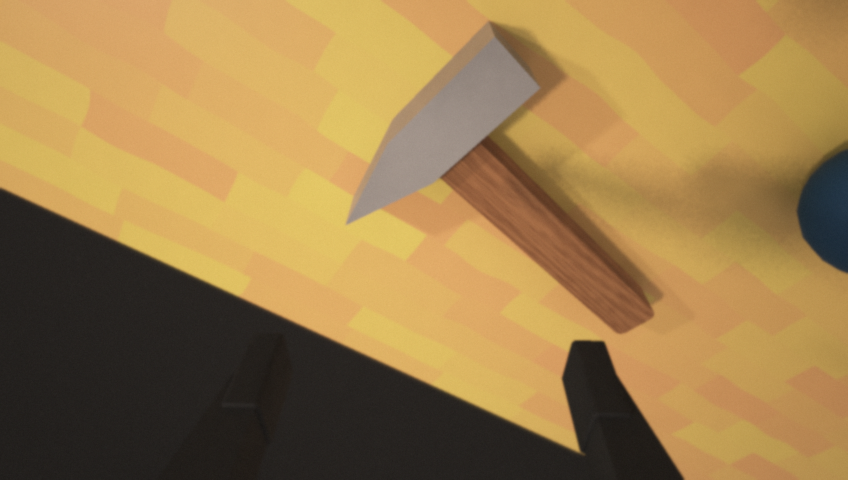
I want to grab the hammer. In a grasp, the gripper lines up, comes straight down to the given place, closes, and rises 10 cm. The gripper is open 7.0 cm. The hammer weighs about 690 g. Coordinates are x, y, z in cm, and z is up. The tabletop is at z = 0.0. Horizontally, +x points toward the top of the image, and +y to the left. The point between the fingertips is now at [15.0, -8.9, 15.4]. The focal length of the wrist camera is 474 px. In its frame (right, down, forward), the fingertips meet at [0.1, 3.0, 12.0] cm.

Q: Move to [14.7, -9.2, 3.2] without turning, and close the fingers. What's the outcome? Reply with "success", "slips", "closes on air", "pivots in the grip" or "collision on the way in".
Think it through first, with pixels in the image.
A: Open fingertips: [364, 154] and [515, 156]
Their height above the table: 3.2 cm
Way in: clear.
Between the pads: nothing. They close 0.2 cm short of it.
Answer: closes on air
